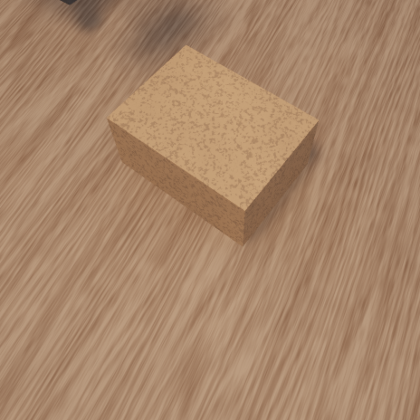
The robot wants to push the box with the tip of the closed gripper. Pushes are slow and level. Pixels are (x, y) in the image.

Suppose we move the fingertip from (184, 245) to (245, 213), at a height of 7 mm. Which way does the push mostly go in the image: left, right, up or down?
right

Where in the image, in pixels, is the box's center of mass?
(213, 142)

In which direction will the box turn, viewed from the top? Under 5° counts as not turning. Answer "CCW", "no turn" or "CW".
CCW
